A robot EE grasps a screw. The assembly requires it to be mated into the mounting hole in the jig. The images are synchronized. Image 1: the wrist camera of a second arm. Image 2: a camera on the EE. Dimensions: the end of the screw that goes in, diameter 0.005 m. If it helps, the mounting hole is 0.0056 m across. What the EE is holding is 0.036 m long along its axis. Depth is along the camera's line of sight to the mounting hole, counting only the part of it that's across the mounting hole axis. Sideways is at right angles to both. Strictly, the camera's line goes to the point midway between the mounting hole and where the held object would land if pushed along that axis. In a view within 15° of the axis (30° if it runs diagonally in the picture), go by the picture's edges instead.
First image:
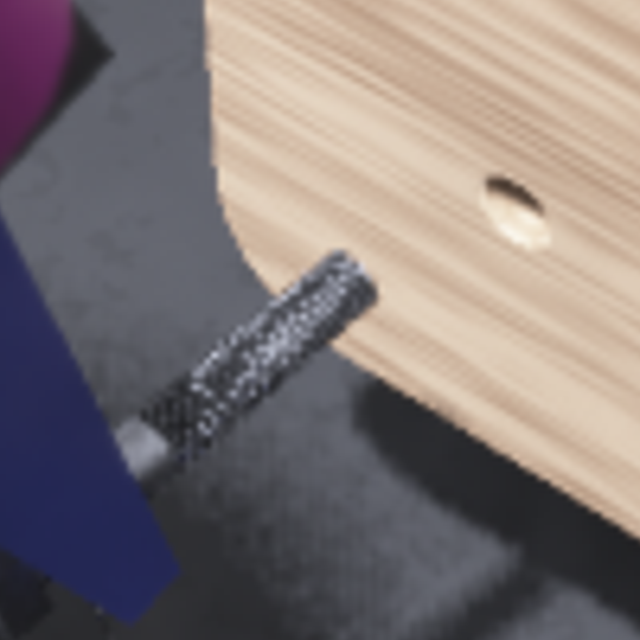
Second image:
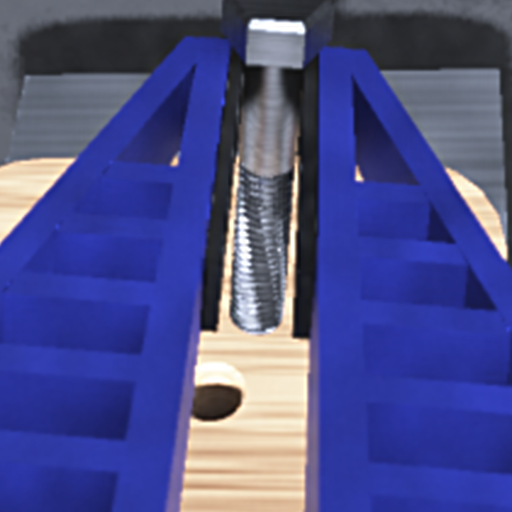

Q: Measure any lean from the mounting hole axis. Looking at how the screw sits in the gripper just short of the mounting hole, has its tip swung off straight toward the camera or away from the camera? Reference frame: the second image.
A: Its tip has swung 4° toward the camera.
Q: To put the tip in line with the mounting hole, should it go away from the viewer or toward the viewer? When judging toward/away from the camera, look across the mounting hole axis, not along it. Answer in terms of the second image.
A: Away
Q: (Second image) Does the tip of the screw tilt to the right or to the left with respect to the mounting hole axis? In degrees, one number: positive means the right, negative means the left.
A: -9
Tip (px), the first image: (356, 275)
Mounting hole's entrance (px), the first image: (514, 211)
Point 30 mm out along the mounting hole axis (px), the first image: (240, 488)
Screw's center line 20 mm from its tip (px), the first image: (142, 456)
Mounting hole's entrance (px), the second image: (212, 392)
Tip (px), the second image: (256, 315)
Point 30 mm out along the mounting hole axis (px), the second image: (175, 171)
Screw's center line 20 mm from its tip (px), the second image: (268, 146)
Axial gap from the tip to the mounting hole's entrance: 11.2 mm
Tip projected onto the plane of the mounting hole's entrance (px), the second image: (267, 392)
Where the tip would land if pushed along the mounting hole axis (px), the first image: (455, 176)
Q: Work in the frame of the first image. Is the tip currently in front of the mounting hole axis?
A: No
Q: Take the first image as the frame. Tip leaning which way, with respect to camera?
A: Toward the camera.
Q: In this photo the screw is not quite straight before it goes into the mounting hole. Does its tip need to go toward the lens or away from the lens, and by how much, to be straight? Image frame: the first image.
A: Away from the lens, 9°
